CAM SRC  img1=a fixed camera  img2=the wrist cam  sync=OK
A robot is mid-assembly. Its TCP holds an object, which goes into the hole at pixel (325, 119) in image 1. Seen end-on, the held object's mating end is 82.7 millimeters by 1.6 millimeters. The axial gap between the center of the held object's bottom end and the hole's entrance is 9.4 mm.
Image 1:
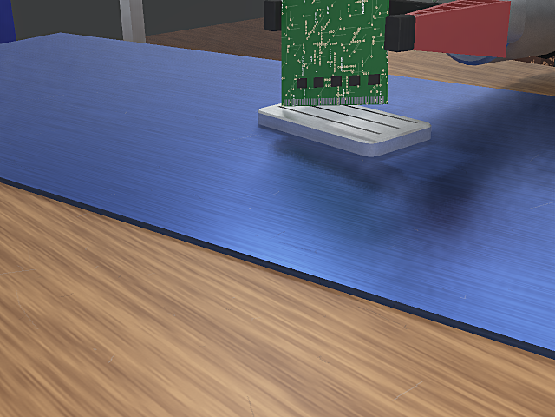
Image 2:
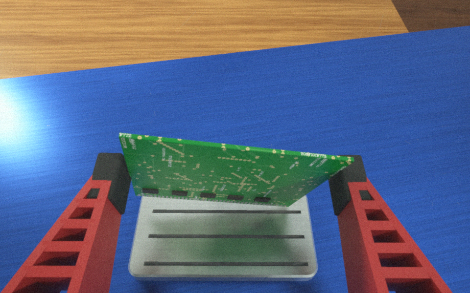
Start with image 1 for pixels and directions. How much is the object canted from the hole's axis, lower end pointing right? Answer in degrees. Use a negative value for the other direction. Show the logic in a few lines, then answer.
Lower end at [330, 105]
50 mm back along its center line: [331, 12]
If it were straight, that would be at [329, 12]
The difference has a component of 1.7 px right
At about 1.88 px/mm, that's 1.7 / 1.88 = 0.9 mm
Its top leans asin(0.9 / 50) = 1° that way, so its lower end points left
Final answer: -1
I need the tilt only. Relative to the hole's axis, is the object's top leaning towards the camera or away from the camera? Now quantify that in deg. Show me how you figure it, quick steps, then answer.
If it were straight, the object would be seen about 75° from end-on
It's seen about 91° from end-on
Its top leans 91 - 75 = 16° away from the camera, so its lower end points towards the camera
Final answer: 16° away
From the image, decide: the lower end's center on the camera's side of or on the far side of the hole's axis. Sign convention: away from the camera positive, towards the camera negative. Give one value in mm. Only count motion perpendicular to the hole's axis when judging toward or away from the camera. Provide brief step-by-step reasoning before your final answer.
Image 1: lower end at [330, 105], hole at [325, 119]
Image 2: lower end at [215, 200], hole at [227, 211]
Let g be the gap along the axis, d the offset away from image 1's camera, and s the offset to the right in image 1
s ≈ 2.8 mm
In image 1 it looks 7.4 mm out along the axis: 0.96 g + 0.27 d = 7.4
In image 2 it looks 6.1 mm out along the axis: 0.42 g - 0.63 d - 0.65 s = 6.1
Solving: g = 9.5 mm, d = -6.3 mm
Final answer: -6.3
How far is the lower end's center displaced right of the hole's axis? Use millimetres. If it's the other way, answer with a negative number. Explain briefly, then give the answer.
Lower end at [330, 105], hole at [325, 119]
Gap along the axis ≈ 9.4 mm
Pushed straight in, it lands at [331, 122]
Its miss has a component of 5.1 px right
Scale that way ≈ 1.81 px/mm
Offset = 5.1 / 1.81 = 2.8 mm
Final answer: 2.8
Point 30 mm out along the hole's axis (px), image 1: [325, 65]
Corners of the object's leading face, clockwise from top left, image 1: [283, 106], [382, 104], [385, 104], [285, 106]
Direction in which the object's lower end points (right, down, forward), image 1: [0.00, 1.00, 0.10]
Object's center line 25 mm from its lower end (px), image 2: [222, 186]
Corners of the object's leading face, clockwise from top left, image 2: [139, 193], [284, 204], [284, 206], [139, 196]
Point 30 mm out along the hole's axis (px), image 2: [226, 185]
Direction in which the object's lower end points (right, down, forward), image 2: [-0.20, 0.41, 0.89]
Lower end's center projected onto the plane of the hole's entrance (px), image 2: [215, 207]
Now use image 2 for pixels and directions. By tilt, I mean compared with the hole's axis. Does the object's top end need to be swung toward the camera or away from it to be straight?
The top end needs to be swung away from the camera.
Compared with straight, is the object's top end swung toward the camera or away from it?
The top end is swung toward the camera.
